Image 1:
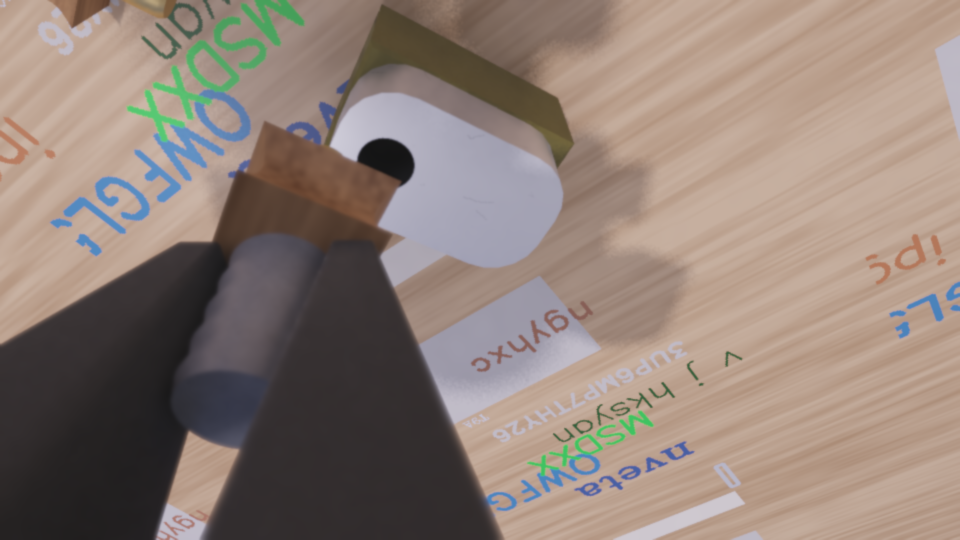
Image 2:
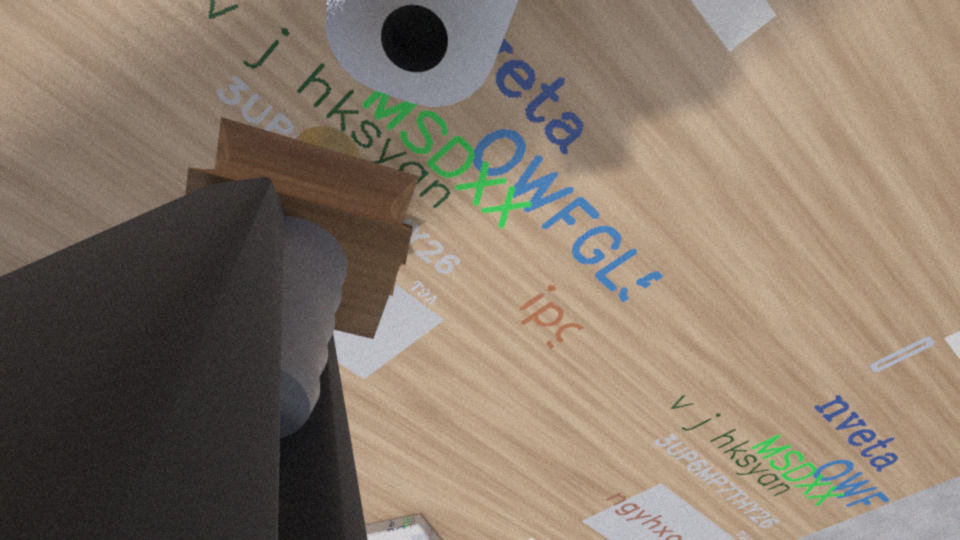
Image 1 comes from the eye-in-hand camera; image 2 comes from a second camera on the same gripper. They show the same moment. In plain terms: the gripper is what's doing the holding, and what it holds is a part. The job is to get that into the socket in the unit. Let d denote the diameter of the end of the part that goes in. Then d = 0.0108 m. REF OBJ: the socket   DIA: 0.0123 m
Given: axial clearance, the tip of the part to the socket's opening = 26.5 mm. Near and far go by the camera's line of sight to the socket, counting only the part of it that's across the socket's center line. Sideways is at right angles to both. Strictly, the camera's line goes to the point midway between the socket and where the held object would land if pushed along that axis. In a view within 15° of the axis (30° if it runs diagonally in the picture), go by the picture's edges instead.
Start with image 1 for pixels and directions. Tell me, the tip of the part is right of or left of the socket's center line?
left
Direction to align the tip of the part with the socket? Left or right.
right
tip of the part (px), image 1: (322, 169)
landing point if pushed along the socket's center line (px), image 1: (343, 106)
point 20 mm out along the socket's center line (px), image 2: (401, 81)
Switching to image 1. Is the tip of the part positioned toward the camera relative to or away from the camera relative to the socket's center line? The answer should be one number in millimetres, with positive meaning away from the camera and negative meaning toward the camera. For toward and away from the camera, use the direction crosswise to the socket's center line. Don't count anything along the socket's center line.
-10.0
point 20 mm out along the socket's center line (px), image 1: (377, 214)
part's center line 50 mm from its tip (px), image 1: (237, 409)
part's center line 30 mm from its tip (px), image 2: (287, 271)
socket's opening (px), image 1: (385, 164)
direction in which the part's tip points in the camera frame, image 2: [-0.01, -0.63, 0.78]
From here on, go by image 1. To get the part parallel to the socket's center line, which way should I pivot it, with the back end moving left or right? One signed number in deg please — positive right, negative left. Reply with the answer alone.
1
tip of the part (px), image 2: (327, 153)
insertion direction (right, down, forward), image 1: [-0.04, -0.60, 0.80]
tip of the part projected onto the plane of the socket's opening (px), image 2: (356, 87)
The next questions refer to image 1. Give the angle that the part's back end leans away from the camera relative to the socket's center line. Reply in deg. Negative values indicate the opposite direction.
2
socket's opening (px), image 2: (414, 39)
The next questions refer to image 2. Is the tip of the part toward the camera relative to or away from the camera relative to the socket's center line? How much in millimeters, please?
away, 13.3 mm
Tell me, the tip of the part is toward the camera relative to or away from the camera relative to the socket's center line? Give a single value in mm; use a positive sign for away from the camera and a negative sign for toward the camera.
13.3
